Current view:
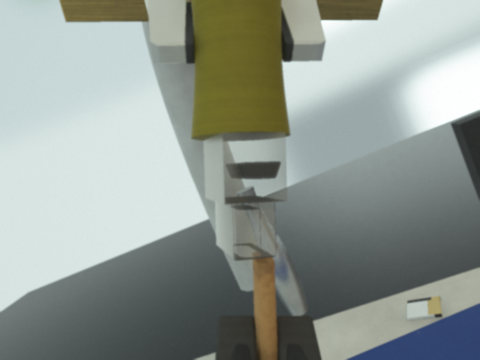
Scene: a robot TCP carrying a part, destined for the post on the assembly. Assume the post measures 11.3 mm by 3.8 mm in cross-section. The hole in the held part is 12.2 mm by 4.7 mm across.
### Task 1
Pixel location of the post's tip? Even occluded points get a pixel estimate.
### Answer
(262, 256)
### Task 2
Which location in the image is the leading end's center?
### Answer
(244, 250)
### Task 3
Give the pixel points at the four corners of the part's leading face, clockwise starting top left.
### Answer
(215, 245), (251, 242), (277, 257), (234, 261)
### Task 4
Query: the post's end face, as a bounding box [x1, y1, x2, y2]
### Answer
[252, 251, 274, 263]
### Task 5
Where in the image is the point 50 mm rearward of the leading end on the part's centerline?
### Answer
(236, 11)
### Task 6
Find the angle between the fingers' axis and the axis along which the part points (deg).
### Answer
46°
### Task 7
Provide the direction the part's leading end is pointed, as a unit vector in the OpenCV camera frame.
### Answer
[0.03, 1.00, 0.03]
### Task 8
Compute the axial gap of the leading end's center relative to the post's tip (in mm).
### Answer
2 mm
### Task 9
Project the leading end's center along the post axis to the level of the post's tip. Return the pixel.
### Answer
(244, 260)
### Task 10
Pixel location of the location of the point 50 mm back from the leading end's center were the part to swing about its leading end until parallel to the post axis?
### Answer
(236, 10)
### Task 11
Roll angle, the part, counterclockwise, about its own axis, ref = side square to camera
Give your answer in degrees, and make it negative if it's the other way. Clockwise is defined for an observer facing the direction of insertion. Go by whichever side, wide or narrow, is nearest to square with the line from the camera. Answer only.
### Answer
16
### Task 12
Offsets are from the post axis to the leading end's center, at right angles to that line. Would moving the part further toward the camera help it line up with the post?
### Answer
No
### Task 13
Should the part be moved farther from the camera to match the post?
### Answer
Yes
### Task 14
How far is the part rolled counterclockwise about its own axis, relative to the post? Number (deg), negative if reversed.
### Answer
11
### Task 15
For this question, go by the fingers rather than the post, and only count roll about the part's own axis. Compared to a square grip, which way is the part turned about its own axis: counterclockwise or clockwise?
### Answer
Counterclockwise
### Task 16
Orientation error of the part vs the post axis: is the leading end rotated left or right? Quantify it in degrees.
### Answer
0°
